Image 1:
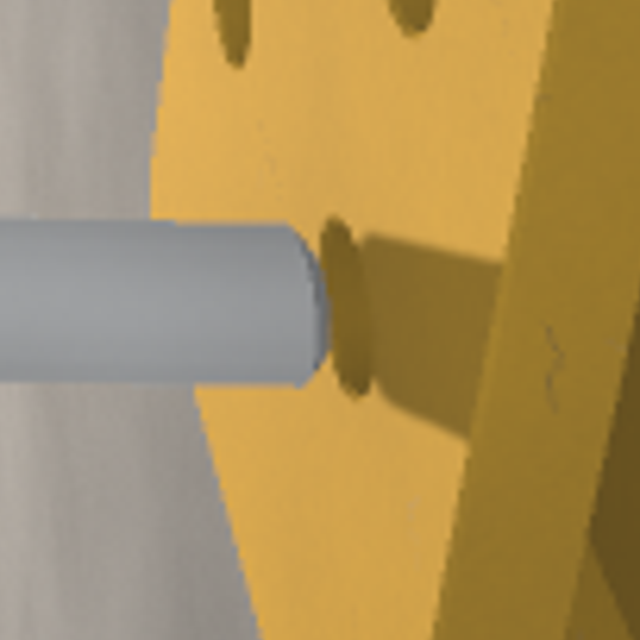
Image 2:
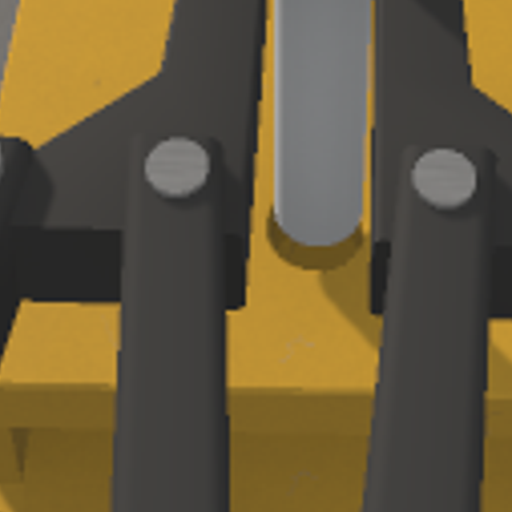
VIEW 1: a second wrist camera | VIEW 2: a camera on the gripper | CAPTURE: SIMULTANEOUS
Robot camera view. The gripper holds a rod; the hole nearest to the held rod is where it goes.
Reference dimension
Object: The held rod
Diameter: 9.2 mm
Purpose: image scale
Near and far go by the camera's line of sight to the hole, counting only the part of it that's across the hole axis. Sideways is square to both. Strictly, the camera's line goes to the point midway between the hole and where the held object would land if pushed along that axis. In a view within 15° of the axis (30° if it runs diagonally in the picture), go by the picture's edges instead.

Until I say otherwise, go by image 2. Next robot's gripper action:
It's lined up and straight, so push it straight in.
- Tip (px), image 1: (311, 304)
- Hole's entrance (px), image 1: (344, 307)
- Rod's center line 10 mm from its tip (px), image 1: (156, 301)
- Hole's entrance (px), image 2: (316, 226)
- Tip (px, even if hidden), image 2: (318, 214)
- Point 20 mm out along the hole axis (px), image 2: (312, 102)
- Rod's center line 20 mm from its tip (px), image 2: (320, 90)
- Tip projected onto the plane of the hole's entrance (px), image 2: (318, 226)
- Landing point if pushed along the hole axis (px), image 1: (345, 304)
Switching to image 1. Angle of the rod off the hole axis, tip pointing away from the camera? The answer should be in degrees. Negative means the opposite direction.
+2
